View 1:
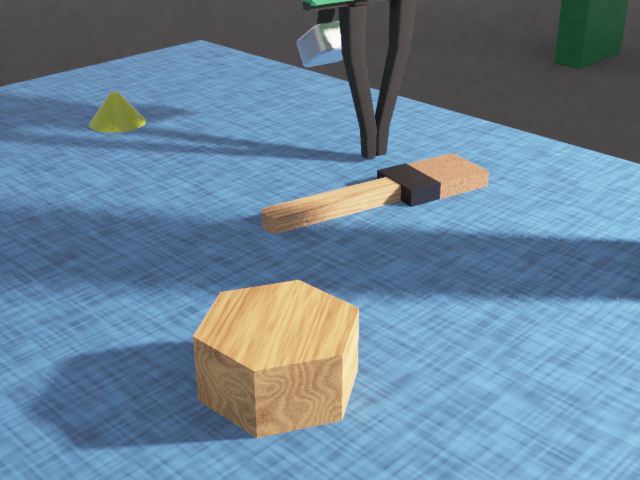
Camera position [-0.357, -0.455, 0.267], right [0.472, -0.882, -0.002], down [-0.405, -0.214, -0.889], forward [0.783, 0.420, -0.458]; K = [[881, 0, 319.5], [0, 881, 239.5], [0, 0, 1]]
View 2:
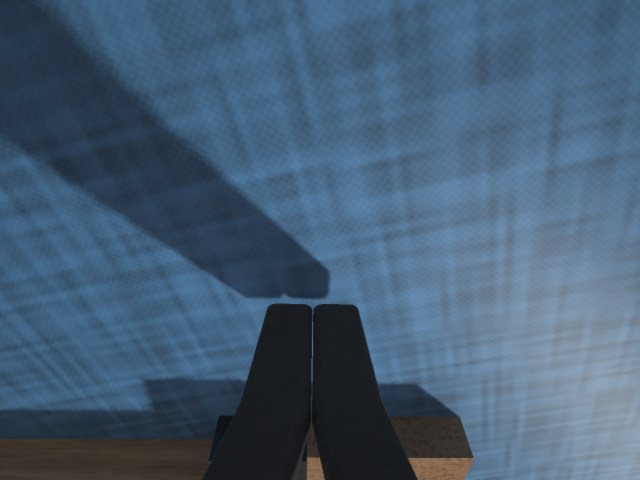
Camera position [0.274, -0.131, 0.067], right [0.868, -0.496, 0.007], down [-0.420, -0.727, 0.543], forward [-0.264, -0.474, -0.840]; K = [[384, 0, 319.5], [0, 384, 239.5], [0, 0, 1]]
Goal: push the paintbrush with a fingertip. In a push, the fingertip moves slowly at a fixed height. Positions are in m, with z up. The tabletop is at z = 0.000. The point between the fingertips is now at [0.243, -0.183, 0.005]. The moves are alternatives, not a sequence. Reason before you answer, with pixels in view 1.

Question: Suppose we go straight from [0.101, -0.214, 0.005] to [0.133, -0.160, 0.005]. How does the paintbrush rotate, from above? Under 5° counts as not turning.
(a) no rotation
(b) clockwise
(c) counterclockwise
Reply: Center of mass: [392, 188]
Path: [325, 233] to [280, 199]
Looking along the push, its line passes 0.078 m left of the center of mass.
Pushing on the left turns it clockwise.
Answer: b

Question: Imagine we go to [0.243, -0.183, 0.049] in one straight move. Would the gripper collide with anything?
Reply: Path of the gripper's tip: [373, 154] to [375, 101]
Height above the table: 0.005 m to 0.049 m
Nothing is in the way.
Answer: No
